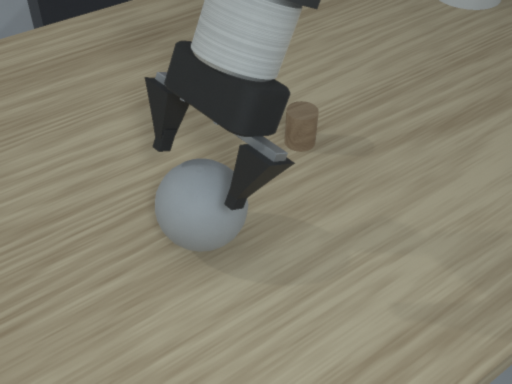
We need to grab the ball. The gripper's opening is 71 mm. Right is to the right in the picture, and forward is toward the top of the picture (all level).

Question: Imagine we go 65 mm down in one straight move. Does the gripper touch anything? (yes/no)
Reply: yes
